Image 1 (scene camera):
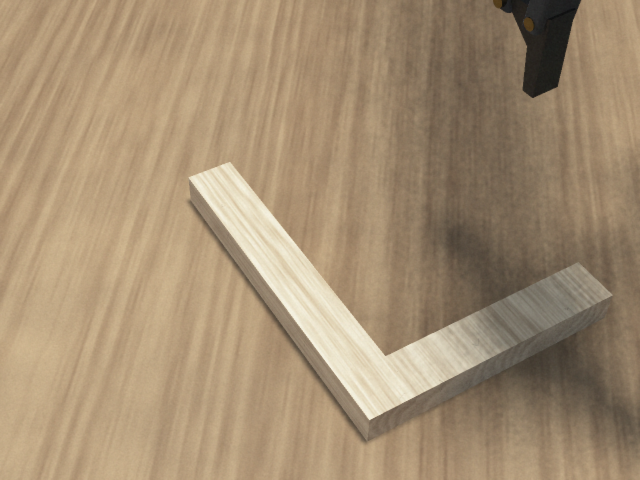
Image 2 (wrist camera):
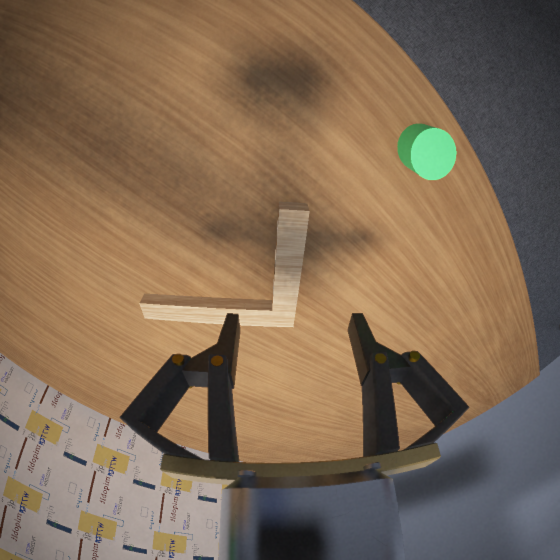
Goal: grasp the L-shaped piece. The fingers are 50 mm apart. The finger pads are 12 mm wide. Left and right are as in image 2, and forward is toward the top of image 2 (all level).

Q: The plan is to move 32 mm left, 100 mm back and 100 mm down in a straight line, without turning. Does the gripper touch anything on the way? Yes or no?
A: Yes
